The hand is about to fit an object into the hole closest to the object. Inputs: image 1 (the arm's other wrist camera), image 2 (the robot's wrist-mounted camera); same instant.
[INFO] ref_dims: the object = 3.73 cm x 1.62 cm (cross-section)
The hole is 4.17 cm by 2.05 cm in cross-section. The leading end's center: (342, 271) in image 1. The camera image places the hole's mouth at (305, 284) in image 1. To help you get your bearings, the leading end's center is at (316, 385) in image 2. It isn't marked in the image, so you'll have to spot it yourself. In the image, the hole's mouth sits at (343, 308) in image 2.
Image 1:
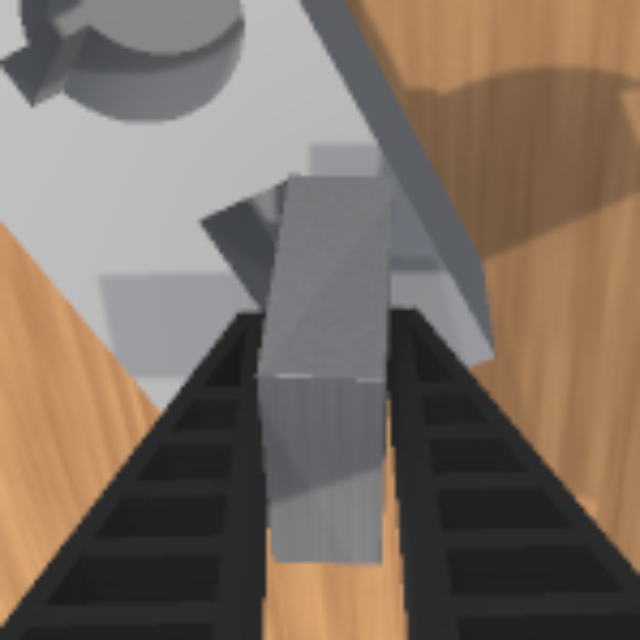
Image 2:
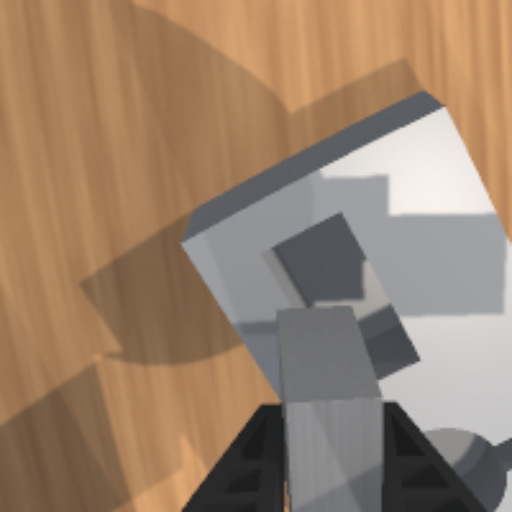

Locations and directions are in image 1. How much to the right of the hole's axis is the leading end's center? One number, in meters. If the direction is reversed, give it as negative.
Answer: +0.0063
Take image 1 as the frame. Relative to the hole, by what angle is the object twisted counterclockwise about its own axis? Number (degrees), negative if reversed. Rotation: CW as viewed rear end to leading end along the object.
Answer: -26
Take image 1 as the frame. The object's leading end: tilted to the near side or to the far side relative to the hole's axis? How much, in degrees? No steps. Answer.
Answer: Near side, 2 deg
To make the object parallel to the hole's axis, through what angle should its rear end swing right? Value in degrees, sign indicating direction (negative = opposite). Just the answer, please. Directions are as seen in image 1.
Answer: +3
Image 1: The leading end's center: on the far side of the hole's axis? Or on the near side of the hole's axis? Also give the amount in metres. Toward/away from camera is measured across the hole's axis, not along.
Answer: Near side, 0.0133 m
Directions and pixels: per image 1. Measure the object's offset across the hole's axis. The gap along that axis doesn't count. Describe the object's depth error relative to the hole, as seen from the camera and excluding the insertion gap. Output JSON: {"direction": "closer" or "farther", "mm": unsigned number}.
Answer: {"direction": "closer", "mm": 13.3}
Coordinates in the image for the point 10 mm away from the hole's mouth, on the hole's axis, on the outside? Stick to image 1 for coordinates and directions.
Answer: (303, 318)
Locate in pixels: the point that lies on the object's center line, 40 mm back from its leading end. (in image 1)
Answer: (326, 443)
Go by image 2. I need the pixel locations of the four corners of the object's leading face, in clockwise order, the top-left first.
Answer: (275, 309), (351, 305), (353, 456), (284, 460)
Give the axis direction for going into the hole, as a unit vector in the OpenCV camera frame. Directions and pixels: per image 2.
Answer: [-0.04, -0.52, 0.85]
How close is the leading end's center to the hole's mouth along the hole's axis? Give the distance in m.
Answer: 0.0140 m
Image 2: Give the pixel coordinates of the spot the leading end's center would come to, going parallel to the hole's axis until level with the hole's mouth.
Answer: (314, 359)
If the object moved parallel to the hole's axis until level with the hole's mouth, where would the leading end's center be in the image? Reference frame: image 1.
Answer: (343, 224)
